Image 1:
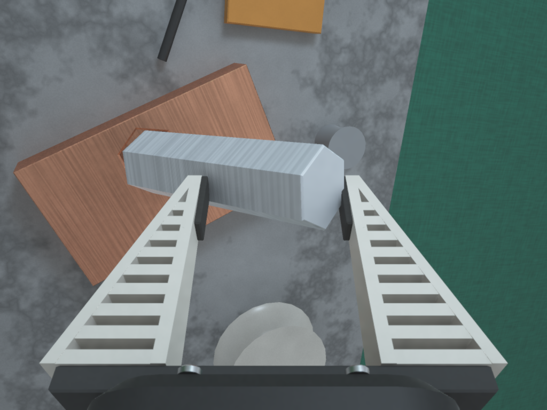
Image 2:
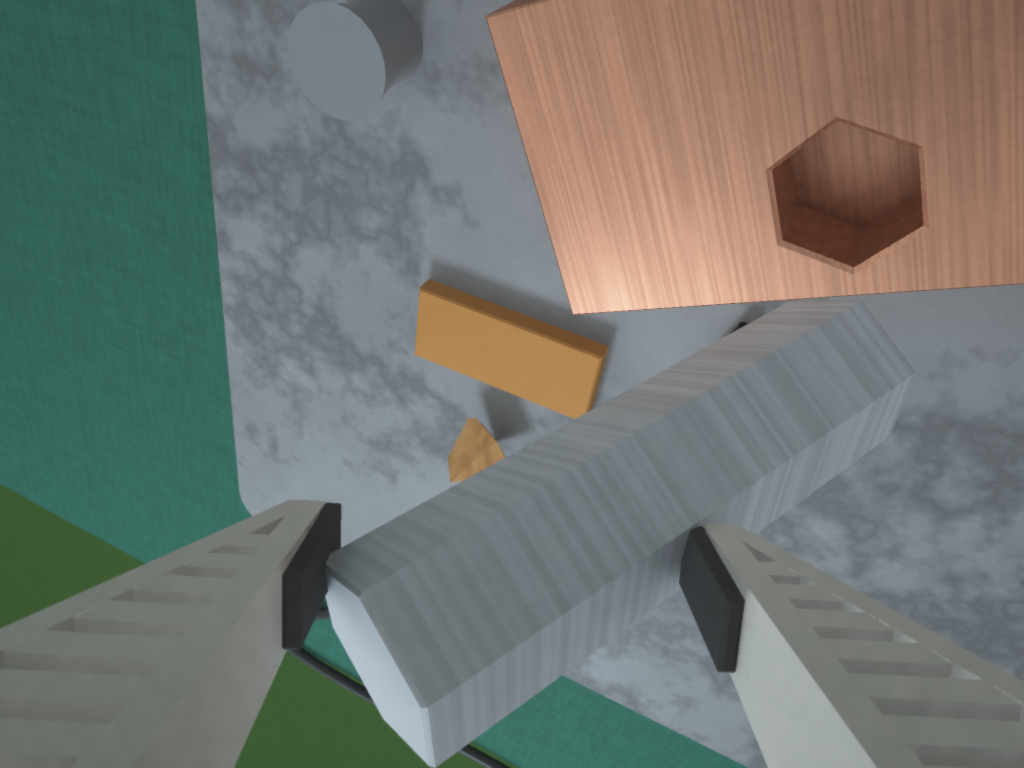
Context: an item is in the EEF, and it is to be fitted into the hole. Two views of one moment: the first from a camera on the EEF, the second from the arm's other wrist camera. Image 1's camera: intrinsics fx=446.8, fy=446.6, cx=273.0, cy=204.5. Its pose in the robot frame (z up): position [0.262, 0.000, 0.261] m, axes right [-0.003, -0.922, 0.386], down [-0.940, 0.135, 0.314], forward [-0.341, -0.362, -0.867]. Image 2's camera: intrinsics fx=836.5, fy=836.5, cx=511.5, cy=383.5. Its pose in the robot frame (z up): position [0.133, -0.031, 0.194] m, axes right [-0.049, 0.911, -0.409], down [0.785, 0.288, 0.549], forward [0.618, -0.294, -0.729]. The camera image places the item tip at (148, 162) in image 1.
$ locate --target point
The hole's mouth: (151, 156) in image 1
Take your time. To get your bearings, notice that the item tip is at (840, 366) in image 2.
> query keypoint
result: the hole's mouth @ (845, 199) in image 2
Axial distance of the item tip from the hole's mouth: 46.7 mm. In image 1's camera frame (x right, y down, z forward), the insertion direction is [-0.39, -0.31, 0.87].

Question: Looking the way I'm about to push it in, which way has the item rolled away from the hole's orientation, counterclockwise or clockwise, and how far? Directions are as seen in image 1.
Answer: Clockwise, 21°.
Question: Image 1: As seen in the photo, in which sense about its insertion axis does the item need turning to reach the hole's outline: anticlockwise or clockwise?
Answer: anticlockwise
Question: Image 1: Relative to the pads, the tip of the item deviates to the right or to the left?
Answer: left
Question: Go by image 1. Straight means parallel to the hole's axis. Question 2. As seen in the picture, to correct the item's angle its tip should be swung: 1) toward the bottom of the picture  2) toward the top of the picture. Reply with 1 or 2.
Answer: 2
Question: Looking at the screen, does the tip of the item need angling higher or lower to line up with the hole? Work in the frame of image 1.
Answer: Higher
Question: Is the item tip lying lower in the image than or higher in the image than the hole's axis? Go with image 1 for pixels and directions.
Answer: higher
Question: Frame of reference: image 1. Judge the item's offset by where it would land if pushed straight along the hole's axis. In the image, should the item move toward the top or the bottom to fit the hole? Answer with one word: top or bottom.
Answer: bottom
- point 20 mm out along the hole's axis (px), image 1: (157, 165)
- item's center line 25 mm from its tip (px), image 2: (740, 430)
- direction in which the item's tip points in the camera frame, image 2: [0.79, -0.40, 0.46]
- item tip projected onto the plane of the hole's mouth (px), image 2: (868, 245)
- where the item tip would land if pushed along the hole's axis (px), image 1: (135, 141)
